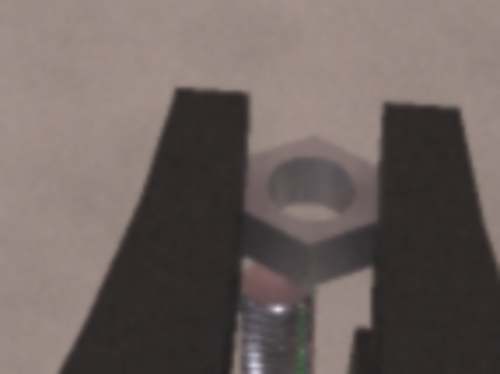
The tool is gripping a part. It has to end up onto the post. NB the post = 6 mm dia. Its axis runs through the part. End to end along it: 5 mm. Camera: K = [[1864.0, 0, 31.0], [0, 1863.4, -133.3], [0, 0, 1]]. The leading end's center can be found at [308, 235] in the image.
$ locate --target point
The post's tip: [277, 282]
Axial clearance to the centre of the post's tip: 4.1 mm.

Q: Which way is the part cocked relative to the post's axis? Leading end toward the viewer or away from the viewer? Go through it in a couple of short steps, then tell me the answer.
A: Leading end at [308, 235]
10 mm back along its center line: [314, 140]
If it were straight, that would be at [310, 128]
The difference has a component of 10.5 px toward the viewer
At about 8.44 px/mm, that's 10.5 / 8.44 = 1.2 mm
Its tail end leans asin(1.2 / 10) = 7° that way, so its leading end points away from the viewer
=> Away

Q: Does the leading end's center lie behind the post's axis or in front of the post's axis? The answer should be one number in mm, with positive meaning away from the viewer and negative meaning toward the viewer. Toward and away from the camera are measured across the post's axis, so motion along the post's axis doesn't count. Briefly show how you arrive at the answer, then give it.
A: Leading end at [308, 235], post at [277, 282]
Gap along the axis ≈ 4.1 mm
Pushed straight on, it lands at [308, 277]
Its miss has a component of 6.4 px away from the viewer
Scale that way ≈ 8.89 px/mm
Offset = 6.4 / 8.89 = 0.7 mm
=> 0.7

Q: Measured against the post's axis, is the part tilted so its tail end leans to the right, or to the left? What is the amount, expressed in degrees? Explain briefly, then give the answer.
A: Leading end at [308, 235]
10 mm back along its center line: [314, 140]
If it were straight, that would be at [310, 128]
The difference has a component of 4.1 px to the right
At about 13.96 px/mm, that's 4.1 / 13.96 = 0.3 mm
Its tail end leans asin(0.3 / 10) = 2° that way, so its leading end points to the left
=> Right, 2°
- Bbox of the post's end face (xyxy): [239, 257, 315, 308]
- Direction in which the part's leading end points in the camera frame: [0.05, 0.81, 0.59]
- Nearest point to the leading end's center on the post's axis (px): [277, 240]
